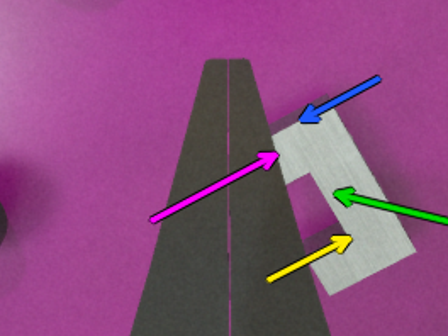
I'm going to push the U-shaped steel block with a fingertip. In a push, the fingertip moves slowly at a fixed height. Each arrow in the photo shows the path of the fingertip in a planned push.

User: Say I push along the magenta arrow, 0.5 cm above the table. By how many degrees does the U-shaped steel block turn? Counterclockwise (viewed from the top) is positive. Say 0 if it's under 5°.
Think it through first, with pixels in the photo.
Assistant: The push goes from (152, 220) to (275, 155).
In the photo, it goes mostly right.
The center of mass is at (334, 192).
The push's line passes above the center of mass.
Pushing right, above the center of mass, turns it clockwise.
Answer: -15
